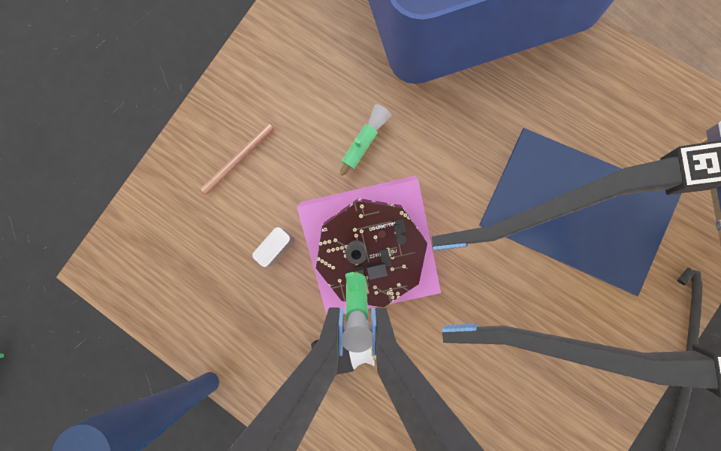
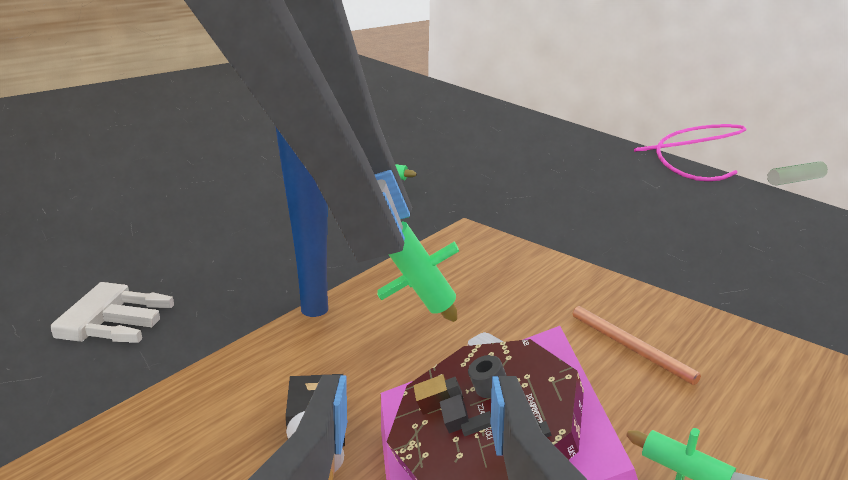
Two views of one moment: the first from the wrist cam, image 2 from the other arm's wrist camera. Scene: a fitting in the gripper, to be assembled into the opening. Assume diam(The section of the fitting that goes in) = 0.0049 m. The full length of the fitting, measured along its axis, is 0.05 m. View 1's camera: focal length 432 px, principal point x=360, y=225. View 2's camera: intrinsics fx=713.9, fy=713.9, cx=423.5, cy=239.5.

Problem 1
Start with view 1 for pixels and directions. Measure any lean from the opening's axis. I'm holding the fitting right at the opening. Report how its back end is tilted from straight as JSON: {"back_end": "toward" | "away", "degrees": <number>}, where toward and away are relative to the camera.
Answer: {"back_end": "away", "degrees": 11}
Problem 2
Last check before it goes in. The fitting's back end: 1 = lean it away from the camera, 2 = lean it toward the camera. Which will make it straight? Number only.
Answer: 2
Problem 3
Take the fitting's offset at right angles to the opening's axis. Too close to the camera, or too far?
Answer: Too far.
